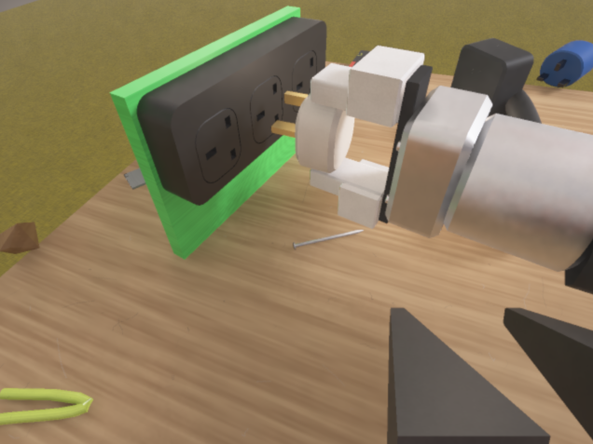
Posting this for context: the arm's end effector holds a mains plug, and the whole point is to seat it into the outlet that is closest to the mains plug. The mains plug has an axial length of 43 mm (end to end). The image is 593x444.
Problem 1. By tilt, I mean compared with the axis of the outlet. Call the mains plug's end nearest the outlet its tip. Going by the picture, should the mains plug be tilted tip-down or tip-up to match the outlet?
tip-up
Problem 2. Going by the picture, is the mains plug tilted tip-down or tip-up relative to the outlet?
tip-down
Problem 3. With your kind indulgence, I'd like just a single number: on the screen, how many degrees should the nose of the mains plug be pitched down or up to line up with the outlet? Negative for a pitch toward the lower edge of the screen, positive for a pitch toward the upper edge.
+4°
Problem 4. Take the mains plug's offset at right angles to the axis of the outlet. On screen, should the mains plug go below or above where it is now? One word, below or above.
above
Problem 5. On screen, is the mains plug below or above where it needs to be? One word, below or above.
below
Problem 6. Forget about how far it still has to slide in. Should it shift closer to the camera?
No
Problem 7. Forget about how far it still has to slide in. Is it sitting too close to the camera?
Yes
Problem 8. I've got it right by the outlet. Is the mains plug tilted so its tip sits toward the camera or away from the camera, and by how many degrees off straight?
Tip toward the camera, 6°
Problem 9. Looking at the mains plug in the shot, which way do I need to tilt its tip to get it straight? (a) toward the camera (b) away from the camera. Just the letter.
b
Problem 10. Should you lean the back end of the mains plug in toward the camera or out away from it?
toward
